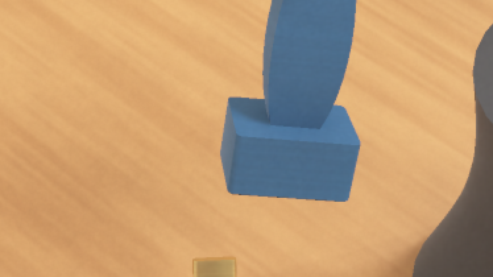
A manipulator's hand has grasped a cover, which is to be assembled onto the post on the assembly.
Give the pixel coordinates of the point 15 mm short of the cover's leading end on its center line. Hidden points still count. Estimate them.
[299, 84]
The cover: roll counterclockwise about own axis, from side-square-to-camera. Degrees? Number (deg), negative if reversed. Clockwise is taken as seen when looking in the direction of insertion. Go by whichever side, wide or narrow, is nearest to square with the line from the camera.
13
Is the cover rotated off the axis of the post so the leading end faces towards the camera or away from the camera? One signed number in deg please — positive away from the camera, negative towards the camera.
15
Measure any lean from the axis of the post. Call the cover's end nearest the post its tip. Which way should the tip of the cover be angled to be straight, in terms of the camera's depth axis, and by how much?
Toward the camera, 15°
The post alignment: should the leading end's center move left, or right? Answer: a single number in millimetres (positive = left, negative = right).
10
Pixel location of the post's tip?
[214, 258]
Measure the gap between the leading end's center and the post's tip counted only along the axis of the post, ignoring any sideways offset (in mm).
11
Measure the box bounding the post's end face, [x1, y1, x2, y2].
[192, 256, 236, 261]
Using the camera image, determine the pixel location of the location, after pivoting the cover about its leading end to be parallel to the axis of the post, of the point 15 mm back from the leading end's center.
[282, 75]
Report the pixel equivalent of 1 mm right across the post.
6.9
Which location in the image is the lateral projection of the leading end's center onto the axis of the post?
[213, 184]
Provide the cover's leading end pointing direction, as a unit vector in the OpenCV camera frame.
[-0.13, 0.87, 0.47]
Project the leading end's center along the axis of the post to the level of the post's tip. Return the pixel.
[282, 249]
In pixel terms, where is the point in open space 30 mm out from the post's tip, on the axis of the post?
[211, 52]
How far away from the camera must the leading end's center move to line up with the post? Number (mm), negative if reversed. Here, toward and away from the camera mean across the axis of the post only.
-4
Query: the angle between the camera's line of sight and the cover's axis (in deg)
62
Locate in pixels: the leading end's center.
[282, 177]
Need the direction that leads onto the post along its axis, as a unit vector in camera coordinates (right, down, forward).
[0.01, 0.98, 0.22]
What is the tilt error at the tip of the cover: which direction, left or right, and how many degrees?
Left, 9°
